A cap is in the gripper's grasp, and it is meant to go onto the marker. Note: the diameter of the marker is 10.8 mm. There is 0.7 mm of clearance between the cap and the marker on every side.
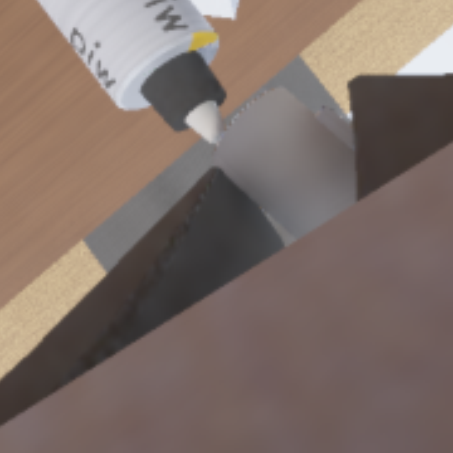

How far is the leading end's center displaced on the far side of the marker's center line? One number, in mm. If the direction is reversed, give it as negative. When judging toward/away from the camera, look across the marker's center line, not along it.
-1.0
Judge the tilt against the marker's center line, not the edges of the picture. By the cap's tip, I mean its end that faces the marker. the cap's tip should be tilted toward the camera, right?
yes
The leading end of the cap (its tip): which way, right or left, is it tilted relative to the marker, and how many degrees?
Left, 10°
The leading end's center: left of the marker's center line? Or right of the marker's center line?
Right
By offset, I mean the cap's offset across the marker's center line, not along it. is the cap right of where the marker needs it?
yes
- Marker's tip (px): (219, 137)
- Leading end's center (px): (249, 126)
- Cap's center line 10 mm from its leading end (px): (297, 168)
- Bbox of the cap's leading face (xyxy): [211, 85, 285, 165]
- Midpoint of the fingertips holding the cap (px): (316, 164)
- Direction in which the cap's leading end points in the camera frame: [-0.75, -0.64, 0.14]
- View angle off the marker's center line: 75°
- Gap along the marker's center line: 1.6 mm
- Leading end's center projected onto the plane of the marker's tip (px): (243, 118)
